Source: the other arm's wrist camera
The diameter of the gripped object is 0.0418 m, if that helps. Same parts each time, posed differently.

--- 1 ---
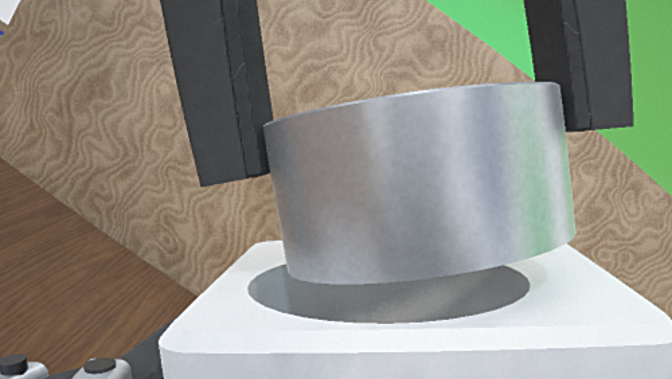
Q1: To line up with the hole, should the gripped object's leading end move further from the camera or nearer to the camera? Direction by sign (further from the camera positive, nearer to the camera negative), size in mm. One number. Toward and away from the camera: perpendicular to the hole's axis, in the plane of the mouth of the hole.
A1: 2.3
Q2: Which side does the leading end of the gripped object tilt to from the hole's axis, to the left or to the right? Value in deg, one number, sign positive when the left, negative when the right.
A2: -8
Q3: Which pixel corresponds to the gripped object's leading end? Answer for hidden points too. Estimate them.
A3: (430, 244)
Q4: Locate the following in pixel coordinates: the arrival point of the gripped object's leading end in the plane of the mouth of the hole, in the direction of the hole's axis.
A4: (430, 282)
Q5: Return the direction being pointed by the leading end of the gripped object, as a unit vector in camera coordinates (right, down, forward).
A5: [0.14, 0.96, 0.25]

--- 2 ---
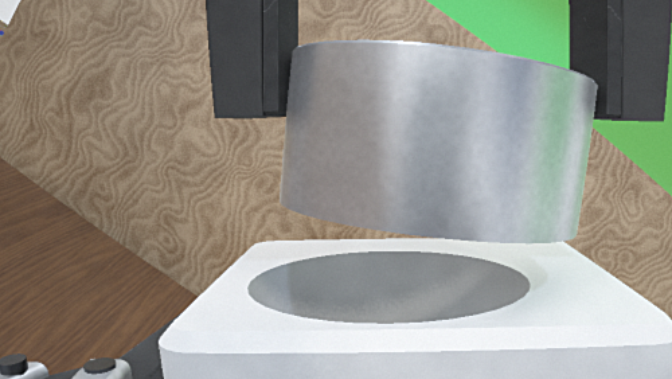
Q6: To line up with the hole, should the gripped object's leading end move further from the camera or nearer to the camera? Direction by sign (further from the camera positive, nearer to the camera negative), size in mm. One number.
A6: 3.8
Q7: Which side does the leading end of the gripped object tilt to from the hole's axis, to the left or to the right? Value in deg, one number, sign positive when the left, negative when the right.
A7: 6
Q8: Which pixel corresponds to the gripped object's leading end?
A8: (428, 211)
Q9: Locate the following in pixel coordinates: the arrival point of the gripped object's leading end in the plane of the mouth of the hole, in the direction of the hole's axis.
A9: (428, 285)
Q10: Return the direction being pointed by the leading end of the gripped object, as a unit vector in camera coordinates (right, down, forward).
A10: [-0.11, 0.96, 0.27]
